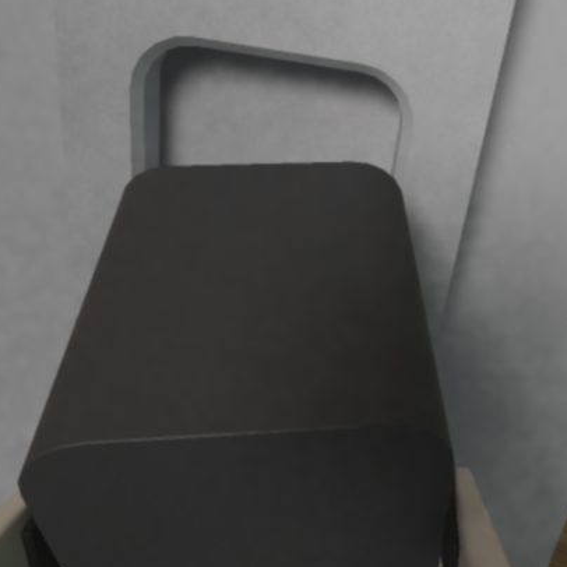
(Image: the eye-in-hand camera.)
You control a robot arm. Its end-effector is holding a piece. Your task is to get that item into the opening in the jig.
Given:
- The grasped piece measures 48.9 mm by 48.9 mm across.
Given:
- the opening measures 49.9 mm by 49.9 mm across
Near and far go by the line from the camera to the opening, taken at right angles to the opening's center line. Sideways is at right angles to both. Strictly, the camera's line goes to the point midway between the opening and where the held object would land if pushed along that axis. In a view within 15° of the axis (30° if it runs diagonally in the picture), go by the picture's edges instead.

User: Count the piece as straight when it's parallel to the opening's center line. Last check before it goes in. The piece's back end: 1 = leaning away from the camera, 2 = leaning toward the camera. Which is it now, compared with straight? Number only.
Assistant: 1

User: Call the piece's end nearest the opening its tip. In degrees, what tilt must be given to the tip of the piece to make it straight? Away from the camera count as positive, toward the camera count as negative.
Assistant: +9.0°

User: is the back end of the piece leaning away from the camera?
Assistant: yes

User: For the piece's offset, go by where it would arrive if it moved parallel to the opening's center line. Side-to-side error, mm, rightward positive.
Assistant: 6 mm

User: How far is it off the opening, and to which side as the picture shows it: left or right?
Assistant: 6 mm to the right

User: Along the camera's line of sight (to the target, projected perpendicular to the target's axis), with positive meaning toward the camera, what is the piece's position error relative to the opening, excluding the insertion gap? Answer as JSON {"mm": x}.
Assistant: {"mm": -10}

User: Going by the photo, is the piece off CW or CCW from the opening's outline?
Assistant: It's off 7.9° CCW.

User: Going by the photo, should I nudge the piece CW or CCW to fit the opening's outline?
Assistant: Nudge it 7.9° CW.

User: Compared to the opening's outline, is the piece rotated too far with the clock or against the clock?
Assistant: against

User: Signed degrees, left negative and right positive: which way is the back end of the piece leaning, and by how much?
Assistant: +8.5°

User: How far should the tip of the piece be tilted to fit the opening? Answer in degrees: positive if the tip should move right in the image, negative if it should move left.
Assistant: +8.5°
